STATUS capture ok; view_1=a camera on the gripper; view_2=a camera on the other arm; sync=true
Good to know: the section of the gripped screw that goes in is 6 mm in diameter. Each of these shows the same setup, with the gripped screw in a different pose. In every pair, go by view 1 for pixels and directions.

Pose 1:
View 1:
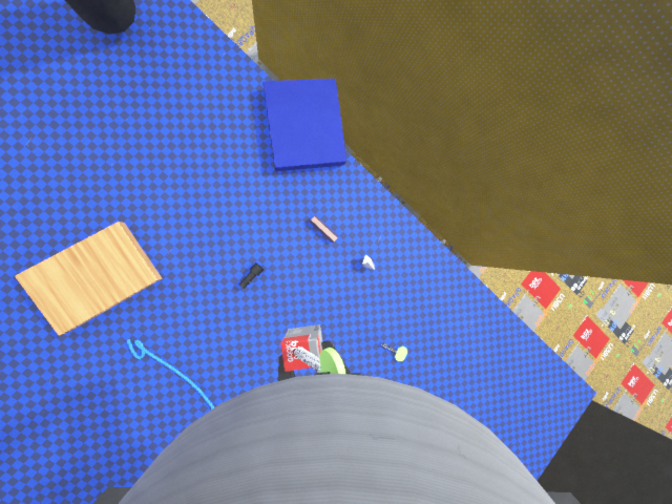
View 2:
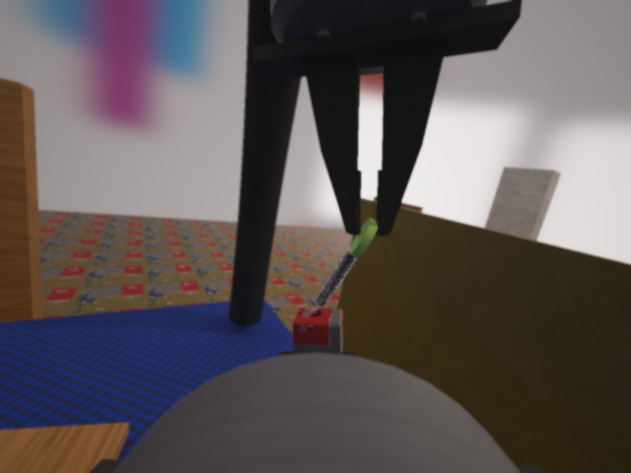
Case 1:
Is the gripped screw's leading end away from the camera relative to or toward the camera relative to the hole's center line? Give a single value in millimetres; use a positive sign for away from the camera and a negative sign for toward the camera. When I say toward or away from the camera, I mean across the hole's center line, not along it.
-3
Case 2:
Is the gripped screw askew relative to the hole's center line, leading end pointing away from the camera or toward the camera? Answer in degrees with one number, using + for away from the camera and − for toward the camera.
15
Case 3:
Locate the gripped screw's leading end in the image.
(298, 351)

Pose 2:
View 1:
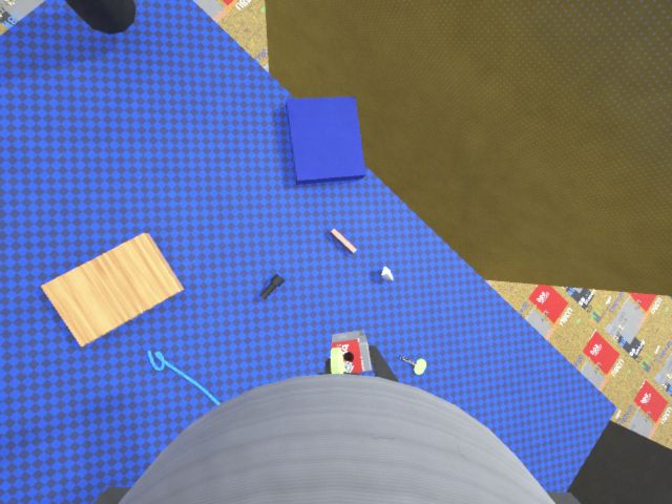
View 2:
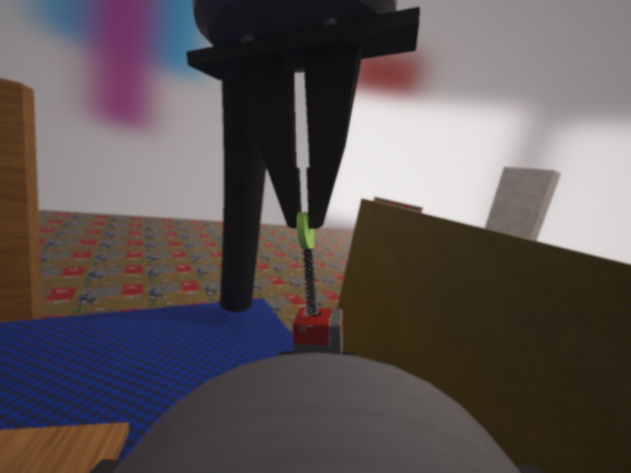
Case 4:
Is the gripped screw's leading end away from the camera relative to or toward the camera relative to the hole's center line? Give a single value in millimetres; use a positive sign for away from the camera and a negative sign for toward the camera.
5
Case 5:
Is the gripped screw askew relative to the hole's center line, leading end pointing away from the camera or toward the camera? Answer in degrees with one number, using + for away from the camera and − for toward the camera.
15
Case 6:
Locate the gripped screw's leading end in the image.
(348, 366)
